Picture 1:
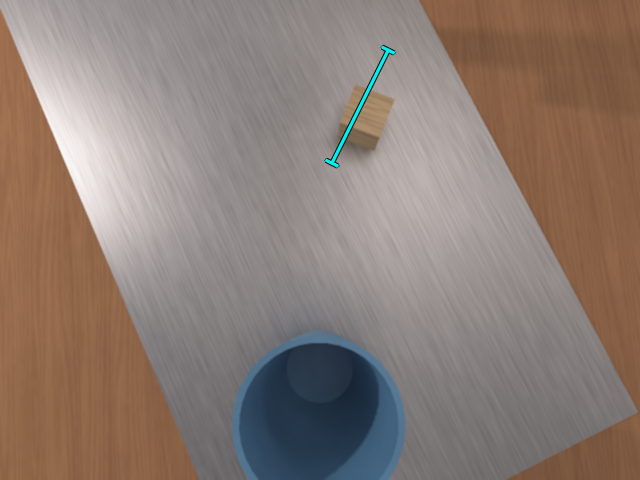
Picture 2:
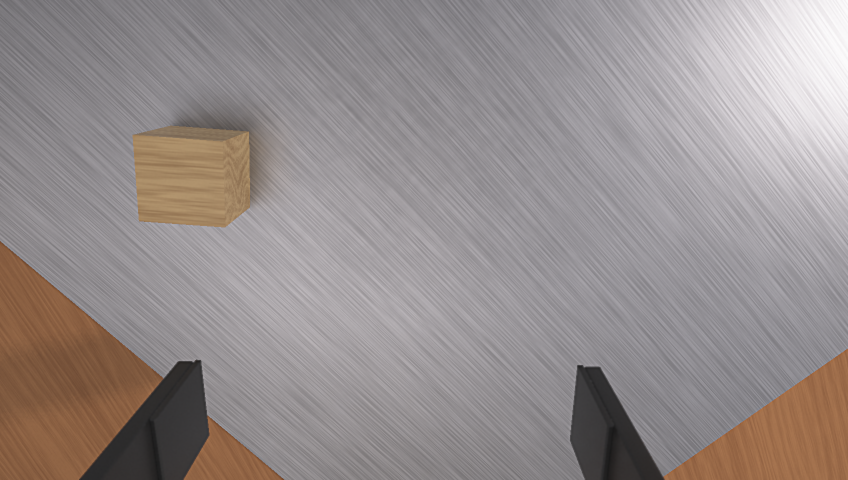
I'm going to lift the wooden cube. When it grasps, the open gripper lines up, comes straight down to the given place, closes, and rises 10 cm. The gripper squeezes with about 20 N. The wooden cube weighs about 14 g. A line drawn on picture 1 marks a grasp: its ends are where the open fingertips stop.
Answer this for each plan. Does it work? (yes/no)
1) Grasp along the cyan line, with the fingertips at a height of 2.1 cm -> yes
